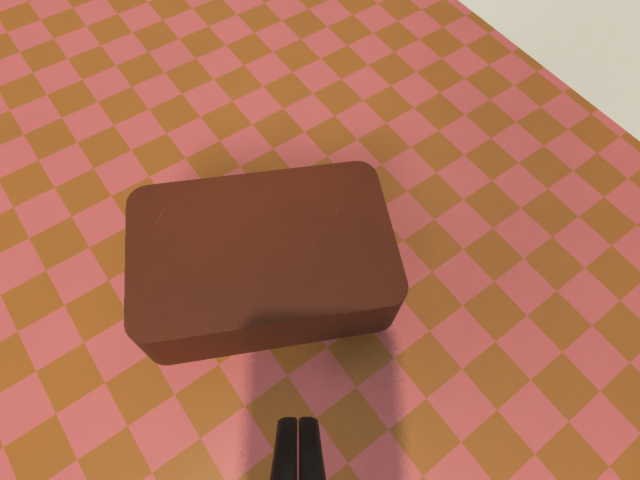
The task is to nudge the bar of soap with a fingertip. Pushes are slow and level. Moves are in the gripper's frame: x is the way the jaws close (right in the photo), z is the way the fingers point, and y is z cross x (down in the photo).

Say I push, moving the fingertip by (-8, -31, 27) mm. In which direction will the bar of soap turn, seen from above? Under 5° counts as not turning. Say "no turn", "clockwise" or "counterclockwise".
no turn

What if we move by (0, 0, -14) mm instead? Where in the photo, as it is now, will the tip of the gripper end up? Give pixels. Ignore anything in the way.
(297, 461)
